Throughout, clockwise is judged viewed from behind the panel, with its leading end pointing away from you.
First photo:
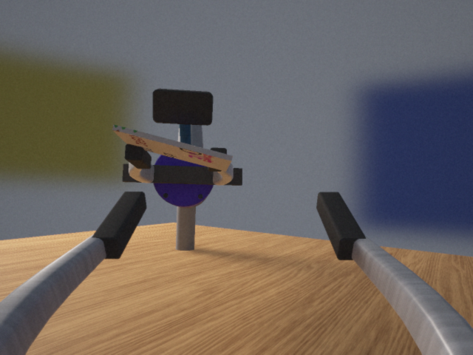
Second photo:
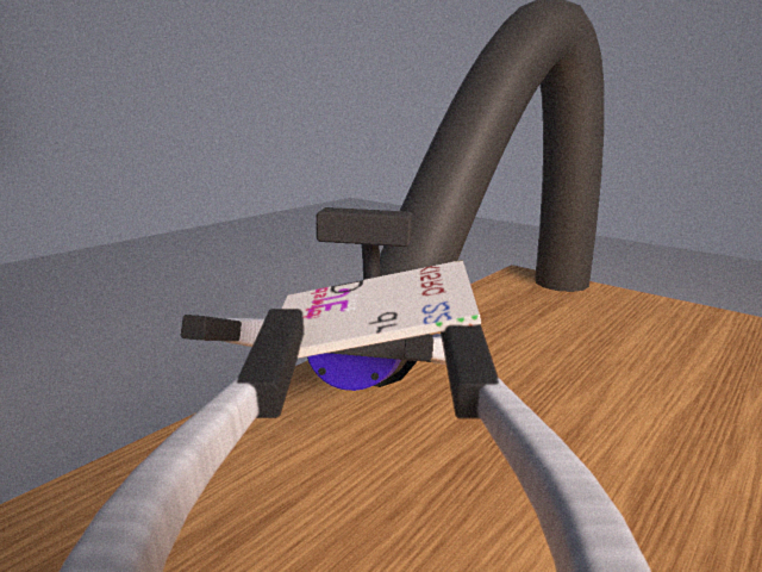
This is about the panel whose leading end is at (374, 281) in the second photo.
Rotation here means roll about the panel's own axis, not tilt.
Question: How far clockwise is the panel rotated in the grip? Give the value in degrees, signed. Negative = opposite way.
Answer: -12.7
